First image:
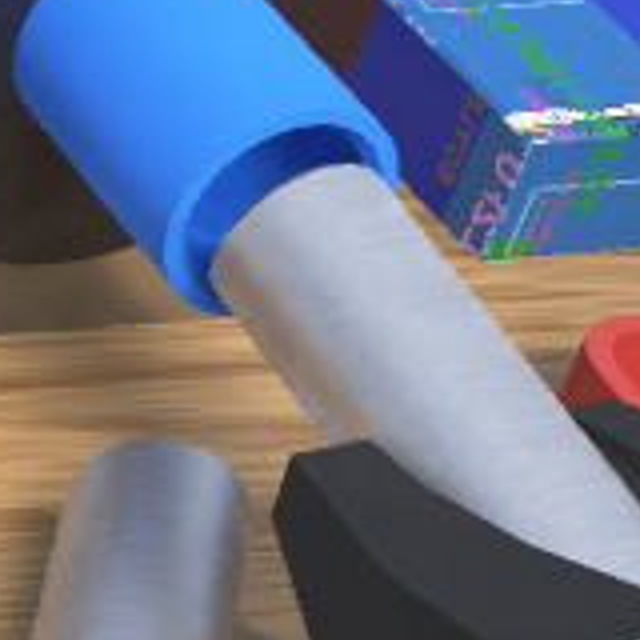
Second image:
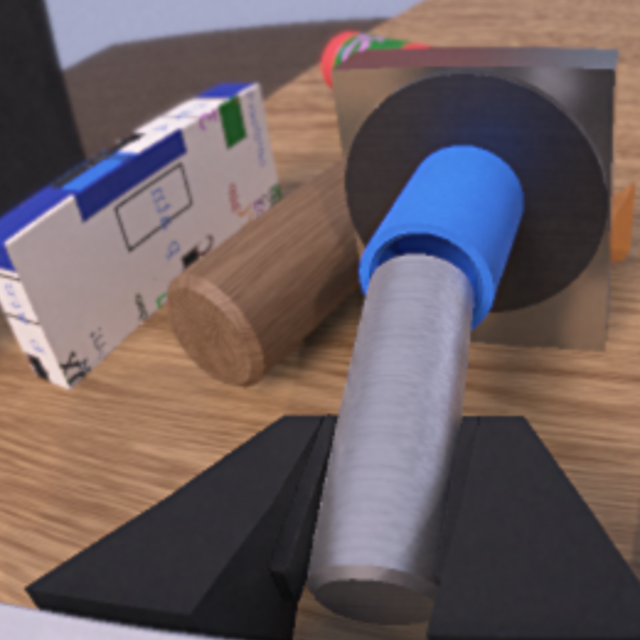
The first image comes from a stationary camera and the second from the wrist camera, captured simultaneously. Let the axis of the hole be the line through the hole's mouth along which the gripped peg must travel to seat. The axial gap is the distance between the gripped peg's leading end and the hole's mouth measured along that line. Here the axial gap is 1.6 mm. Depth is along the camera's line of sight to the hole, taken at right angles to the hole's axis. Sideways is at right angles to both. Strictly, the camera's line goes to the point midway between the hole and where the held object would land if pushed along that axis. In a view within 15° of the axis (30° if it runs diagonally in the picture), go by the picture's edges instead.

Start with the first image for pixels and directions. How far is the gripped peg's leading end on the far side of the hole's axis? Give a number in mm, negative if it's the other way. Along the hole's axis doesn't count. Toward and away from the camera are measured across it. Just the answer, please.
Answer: -0.1

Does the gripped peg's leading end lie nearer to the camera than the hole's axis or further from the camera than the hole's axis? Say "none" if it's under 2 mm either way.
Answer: none

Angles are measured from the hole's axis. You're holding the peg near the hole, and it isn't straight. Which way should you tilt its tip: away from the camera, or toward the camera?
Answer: away

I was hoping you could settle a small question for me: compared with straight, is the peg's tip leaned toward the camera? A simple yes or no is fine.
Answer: Yes

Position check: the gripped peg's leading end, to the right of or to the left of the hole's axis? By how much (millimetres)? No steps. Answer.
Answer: 0.0 mm
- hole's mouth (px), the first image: (281, 214)
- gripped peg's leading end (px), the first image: (289, 224)
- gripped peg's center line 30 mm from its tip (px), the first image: (481, 474)
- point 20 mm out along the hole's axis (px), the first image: (398, 349)
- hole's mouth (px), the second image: (425, 284)
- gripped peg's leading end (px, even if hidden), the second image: (422, 289)
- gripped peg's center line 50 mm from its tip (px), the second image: (376, 591)
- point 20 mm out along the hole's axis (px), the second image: (388, 364)
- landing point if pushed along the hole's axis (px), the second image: (424, 283)
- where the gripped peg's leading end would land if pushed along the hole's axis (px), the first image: (280, 214)

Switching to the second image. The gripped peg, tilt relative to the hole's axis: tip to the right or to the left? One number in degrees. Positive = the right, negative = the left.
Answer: -11
